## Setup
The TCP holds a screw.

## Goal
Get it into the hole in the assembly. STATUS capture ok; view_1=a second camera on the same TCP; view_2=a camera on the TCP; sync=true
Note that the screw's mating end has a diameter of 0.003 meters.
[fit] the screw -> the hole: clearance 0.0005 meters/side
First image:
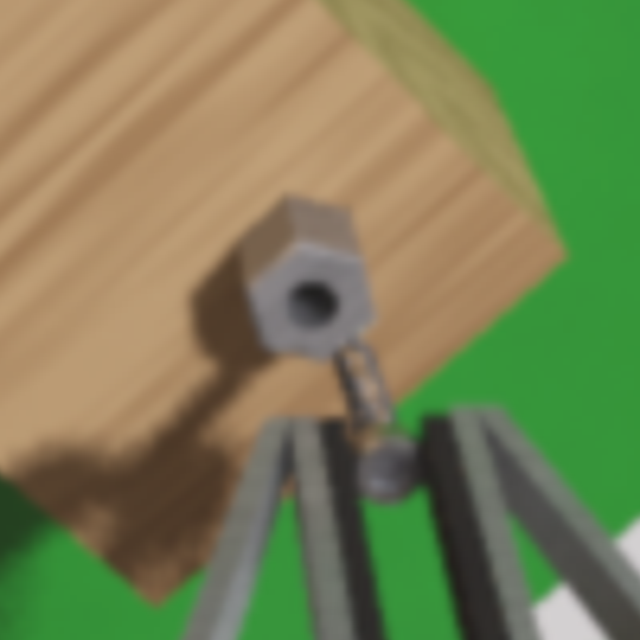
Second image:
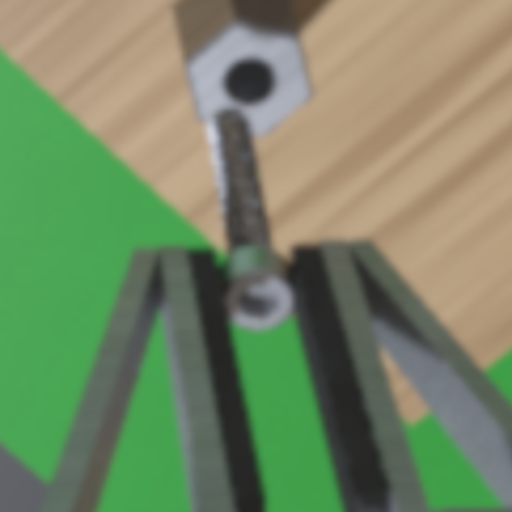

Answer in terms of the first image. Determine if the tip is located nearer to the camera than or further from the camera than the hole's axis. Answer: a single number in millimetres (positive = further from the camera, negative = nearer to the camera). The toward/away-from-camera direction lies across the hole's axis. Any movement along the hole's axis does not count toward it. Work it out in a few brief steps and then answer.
The first image: tip at (353, 358), hole at (312, 305)
The second image: tip at (229, 124), hole at (249, 81)
Let g be the gap along the axis, d the offset away from the first image's camera, and s the offset to the right in the first image
s ≈ 2.1 mm
In the first image it looks 4.1 mm out along the axis: 0.41 g + 0.91 d - 0.01 s = 4.1
In the second image it looks 2.6 mm out along the axis: 0.48 g - 0.88 d - 0.02 s = 2.6
Solving: g = 7.6 mm, d = 1.1 mm
=> 1.1
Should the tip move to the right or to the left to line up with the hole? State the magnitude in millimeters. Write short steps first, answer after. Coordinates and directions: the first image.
Tip at (353, 358), hole at (312, 305)
Gap along the axis ≈ 7.6 mm
Pushed straight in, it lands at (343, 313)
Its miss has a component of 28.9 px to the right
Scale that way ≈ 14.07 px/mm
Offset = 28.9 / 14.07 = 2.1 mm
=> Left, 2.1 mm
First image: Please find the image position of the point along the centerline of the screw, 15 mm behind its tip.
(379, 441)
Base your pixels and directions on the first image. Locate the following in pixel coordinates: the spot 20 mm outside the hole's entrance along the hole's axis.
(337, 431)
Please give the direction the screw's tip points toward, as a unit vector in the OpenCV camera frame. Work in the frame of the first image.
[0.01, -0.22, 0.97]
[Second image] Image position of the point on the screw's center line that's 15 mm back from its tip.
(251, 254)
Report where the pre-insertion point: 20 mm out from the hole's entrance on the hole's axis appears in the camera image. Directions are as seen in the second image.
(284, 227)
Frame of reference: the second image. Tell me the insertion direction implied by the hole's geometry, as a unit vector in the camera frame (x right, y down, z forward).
[0.02, -0.38, 0.93]
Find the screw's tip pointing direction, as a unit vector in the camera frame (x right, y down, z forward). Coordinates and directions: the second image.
[0.03, -0.44, 0.90]
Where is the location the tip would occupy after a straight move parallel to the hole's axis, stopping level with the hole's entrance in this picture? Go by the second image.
(218, 73)
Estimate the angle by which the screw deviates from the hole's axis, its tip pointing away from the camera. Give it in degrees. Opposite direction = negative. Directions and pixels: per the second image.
-4
